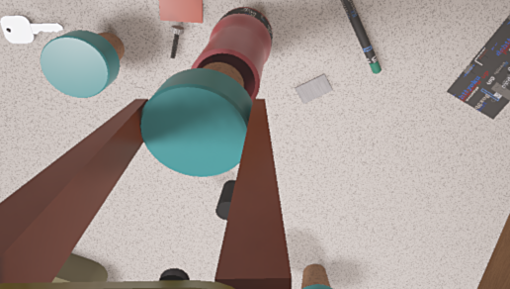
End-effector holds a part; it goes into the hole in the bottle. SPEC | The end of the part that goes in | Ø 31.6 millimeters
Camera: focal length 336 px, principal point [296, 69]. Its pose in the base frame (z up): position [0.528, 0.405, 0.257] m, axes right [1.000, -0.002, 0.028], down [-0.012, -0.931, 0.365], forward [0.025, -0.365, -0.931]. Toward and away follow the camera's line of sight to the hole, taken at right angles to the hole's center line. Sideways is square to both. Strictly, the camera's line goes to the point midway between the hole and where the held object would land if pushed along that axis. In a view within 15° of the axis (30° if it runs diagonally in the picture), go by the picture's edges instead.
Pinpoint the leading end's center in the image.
[220, 84]

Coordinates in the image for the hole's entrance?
[224, 82]

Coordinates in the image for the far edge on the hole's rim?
[213, 106]

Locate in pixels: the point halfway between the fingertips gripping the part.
[203, 112]

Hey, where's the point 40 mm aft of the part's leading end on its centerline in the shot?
[198, 126]

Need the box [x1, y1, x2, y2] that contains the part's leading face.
[196, 62, 243, 104]

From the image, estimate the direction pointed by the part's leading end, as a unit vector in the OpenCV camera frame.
[0.01, -0.40, 0.92]

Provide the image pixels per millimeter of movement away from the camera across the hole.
1.7

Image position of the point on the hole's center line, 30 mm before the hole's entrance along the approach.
[213, 109]

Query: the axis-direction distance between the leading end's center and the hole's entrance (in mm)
1.9 mm

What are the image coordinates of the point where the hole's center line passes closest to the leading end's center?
[224, 83]

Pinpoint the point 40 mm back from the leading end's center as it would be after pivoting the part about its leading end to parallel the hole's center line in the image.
[202, 123]

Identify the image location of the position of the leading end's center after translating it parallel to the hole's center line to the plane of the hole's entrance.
[220, 82]

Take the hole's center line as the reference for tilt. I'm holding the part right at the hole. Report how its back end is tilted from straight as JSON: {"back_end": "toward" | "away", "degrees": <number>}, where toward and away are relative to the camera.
{"back_end": "away", "degrees": 3}

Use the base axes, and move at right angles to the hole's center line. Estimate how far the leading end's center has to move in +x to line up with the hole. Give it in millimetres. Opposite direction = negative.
2.0

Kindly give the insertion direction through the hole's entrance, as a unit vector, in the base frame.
[0.00, 0.00, -1.00]

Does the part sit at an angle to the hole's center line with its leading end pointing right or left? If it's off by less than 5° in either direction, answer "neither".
neither

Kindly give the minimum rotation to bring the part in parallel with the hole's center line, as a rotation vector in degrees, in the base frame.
[-2, 2, 0]

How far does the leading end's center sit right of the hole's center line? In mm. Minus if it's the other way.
-1.6

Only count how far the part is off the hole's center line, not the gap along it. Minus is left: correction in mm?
1.6 mm

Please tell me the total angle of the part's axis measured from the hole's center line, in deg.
3°
